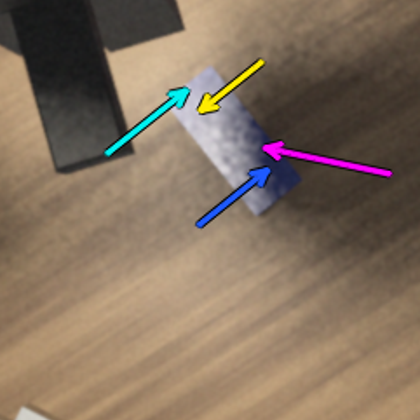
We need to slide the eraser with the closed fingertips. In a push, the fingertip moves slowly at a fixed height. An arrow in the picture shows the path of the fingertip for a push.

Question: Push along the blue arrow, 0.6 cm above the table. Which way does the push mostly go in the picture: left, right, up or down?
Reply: right

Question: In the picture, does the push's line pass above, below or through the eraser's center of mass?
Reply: Below it

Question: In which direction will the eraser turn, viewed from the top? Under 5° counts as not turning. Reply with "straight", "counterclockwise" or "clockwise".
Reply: counterclockwise
